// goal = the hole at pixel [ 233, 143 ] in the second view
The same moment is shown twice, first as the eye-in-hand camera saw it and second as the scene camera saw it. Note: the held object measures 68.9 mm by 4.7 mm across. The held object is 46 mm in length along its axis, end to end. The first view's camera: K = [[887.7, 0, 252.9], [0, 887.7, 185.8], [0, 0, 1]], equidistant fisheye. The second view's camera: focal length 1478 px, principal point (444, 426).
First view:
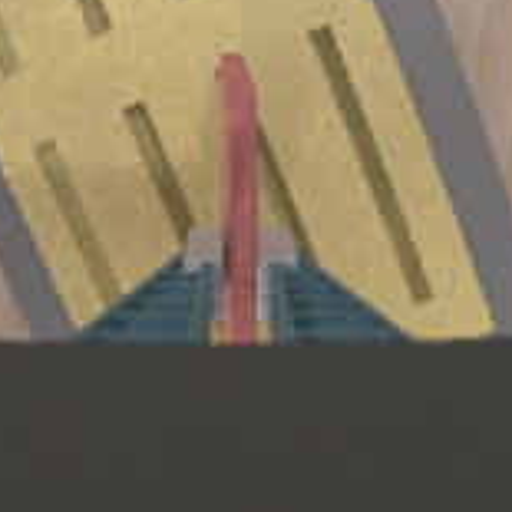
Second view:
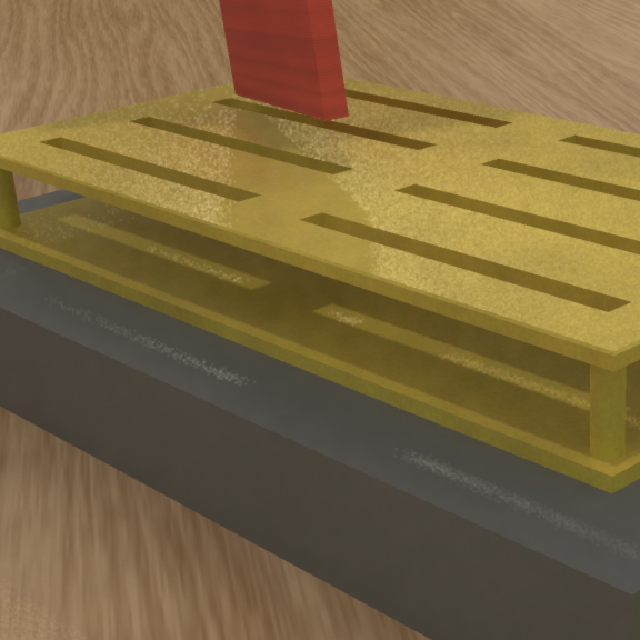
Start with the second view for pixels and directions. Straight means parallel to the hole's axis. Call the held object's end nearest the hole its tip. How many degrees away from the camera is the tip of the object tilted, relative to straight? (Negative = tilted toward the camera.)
-6°
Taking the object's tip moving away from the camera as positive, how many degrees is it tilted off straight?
-6°
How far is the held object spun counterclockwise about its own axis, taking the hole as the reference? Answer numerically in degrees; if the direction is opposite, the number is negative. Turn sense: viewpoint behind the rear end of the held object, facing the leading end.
-22
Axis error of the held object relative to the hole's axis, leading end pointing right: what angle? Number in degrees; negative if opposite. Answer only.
4
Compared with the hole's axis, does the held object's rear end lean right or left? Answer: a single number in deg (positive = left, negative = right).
4
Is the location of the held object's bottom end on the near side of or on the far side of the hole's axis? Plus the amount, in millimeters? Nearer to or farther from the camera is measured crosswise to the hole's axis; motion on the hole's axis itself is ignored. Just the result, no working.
far side, 1.7 mm
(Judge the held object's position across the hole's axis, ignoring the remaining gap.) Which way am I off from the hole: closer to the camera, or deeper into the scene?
Deeper into the scene.
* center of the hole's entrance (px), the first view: (283, 206)
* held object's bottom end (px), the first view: (231, 207)
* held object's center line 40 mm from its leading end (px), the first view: (241, 278)
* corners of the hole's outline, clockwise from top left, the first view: (213, 70), (235, 61), (347, 334), (327, 342)
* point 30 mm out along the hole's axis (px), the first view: (291, 236)
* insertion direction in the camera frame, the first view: [-0.02, -0.17, 0.98]
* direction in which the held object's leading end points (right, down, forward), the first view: [-0.07, -0.29, 0.95]
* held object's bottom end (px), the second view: (286, 104)
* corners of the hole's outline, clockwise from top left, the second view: (128, 121), (148, 116), (353, 168), (332, 174)
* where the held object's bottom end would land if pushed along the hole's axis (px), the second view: (289, 137)
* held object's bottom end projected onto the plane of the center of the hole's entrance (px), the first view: (231, 201)
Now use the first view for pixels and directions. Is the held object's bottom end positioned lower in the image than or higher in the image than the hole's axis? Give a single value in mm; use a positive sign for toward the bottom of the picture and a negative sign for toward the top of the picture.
-1.3
